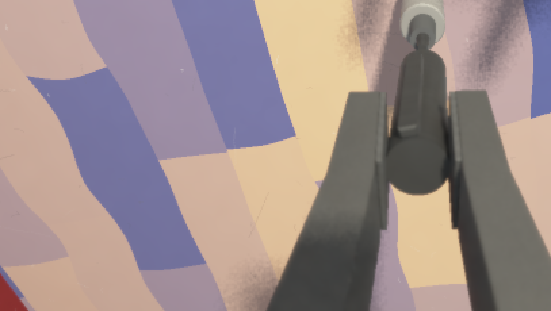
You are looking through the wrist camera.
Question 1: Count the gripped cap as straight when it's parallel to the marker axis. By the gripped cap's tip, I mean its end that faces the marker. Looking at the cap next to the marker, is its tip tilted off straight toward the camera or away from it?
Its tip is tilted off away from the camera.

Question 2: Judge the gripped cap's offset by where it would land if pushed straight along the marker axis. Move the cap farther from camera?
No

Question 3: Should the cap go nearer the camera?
Yes

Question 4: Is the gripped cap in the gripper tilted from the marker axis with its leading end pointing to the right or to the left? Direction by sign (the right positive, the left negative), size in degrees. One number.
+1

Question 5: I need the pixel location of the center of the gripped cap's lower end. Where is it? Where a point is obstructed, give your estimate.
[423, 70]

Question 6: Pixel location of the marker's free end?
[422, 49]

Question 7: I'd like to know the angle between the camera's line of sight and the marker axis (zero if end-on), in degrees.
23

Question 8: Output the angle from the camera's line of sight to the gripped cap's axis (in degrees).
21

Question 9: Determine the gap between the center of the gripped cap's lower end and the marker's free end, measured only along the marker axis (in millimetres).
10

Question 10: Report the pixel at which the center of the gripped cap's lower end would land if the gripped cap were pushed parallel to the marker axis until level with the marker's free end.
[422, 57]

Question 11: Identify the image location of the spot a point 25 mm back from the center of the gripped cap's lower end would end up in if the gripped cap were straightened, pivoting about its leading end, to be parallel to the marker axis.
[423, 111]

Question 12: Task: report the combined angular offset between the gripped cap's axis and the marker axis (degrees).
4
